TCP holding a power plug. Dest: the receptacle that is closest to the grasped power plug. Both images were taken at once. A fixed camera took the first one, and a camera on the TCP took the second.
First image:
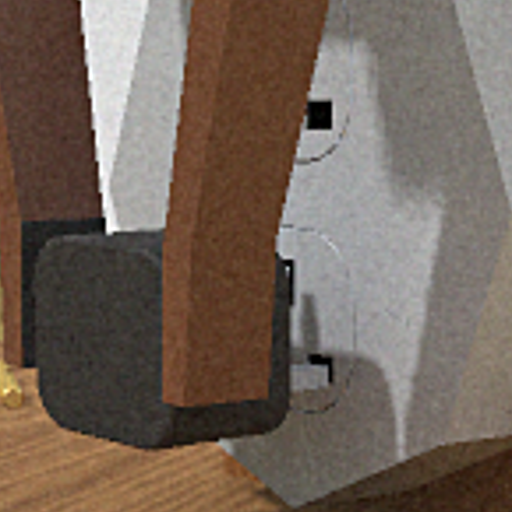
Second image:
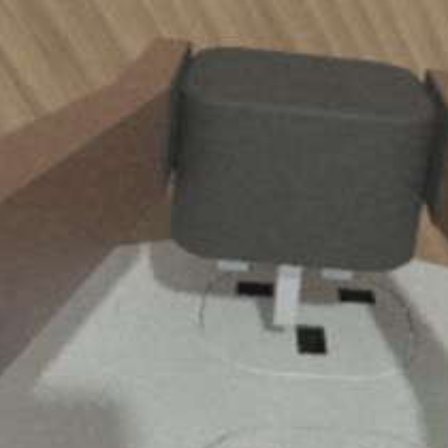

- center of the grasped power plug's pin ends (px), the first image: [285, 322]
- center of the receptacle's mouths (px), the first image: [286, 318]
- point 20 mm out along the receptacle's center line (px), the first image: [208, 325]
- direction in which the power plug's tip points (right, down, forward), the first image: [0.72, -0.15, 0.67]
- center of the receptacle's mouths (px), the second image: [308, 317]
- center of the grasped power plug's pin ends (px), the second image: [284, 295]
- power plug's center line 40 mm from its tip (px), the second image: [305, 107]
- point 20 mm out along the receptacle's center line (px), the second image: [321, 230]
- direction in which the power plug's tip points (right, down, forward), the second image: [-0.12, 0.95, 0.27]
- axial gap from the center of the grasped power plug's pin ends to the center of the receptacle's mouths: 4.8 mm
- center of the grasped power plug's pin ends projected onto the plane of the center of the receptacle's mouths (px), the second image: [281, 316]
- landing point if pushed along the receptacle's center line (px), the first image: [303, 320]

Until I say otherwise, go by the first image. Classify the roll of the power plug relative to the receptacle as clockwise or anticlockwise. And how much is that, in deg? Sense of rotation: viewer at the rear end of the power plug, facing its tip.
clockwise, 2.3°

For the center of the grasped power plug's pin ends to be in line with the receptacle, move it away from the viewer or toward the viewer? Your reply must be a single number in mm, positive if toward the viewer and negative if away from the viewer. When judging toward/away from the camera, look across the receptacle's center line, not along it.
-5.6

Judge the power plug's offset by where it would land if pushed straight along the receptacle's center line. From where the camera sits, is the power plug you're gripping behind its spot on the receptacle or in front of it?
In front
